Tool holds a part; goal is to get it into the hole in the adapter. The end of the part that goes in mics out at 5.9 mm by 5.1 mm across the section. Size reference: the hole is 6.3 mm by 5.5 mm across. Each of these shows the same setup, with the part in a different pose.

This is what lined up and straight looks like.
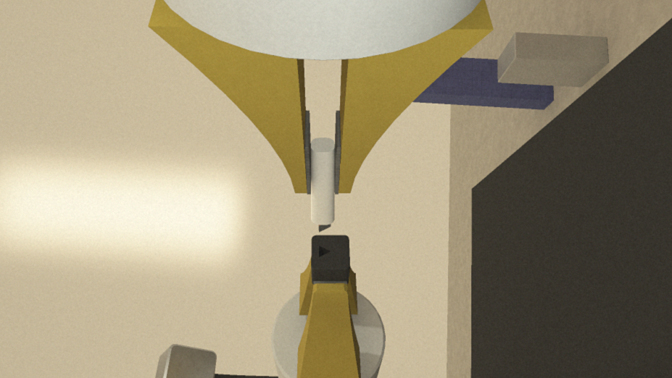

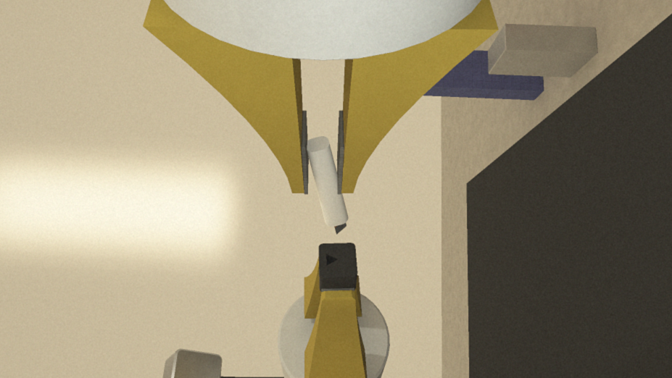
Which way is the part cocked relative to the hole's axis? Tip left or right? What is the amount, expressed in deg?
right, 10 deg
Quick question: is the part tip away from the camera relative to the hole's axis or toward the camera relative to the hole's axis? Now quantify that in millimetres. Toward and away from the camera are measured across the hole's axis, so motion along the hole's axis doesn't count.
away, 0.4 mm
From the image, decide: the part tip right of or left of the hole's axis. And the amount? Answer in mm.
right, 3.3 mm
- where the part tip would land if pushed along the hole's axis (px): [337, 259]

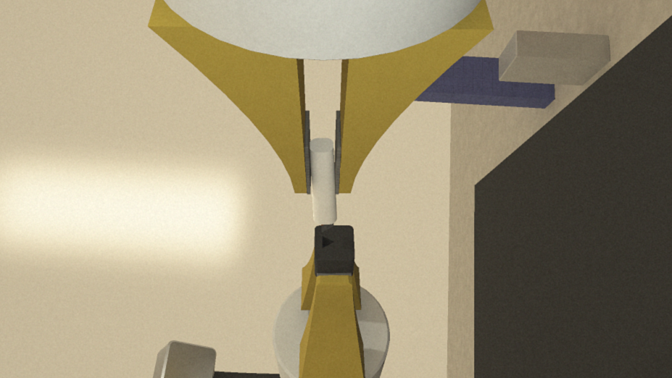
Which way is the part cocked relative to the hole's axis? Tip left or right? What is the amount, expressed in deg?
right, 2 deg
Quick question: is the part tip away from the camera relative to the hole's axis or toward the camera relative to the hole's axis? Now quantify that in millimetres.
away, 1.2 mm
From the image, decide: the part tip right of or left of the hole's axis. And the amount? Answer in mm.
left, 0.3 mm
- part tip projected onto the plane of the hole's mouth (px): [325, 239]

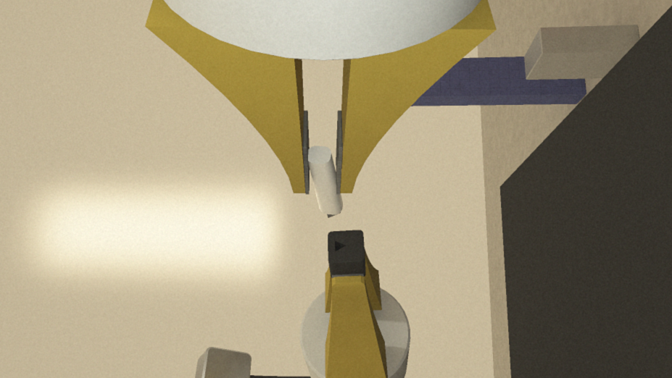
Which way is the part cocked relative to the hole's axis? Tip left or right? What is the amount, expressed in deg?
right, 2 deg
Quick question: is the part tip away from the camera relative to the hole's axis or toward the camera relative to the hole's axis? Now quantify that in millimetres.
toward, 1.6 mm
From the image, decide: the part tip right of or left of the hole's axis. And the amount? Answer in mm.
left, 0.7 mm
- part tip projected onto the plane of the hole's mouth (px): [337, 248]

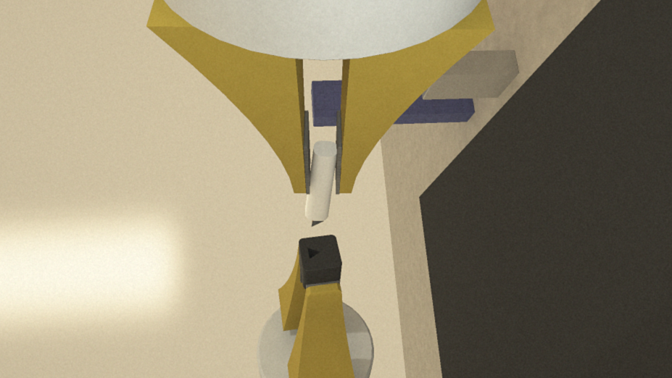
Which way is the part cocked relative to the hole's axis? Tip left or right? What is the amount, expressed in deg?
left, 3 deg
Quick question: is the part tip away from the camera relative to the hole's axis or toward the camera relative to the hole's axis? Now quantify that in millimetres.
away, 3.4 mm
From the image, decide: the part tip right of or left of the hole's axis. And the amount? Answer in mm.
right, 1.0 mm
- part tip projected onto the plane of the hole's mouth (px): [314, 246]

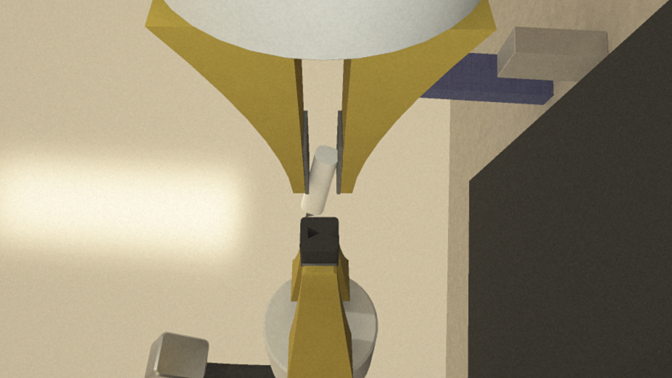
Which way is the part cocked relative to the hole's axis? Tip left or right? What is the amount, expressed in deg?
left, 7 deg
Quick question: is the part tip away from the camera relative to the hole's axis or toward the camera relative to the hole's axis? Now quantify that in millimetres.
away, 2.3 mm
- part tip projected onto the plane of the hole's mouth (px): [311, 228]

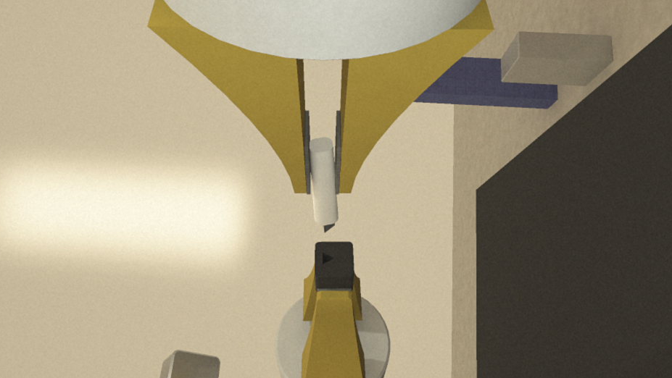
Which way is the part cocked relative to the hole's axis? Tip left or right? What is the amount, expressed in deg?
right, 2 deg
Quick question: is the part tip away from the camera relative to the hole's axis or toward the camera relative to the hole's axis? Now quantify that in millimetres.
away, 4.0 mm
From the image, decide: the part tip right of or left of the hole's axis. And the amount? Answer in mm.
right, 0.4 mm
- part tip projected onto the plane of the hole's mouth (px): [327, 250]

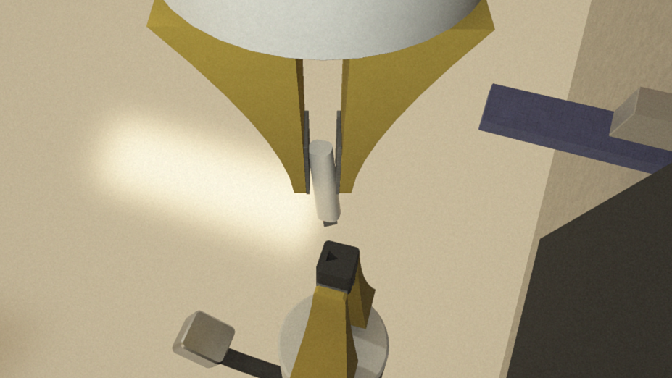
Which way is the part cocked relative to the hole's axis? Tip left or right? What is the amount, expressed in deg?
right, 5 deg
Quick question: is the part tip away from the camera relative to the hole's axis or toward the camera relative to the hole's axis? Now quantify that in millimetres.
toward, 0.8 mm
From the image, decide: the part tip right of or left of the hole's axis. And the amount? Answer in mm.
left, 1.0 mm
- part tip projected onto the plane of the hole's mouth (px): [328, 258]
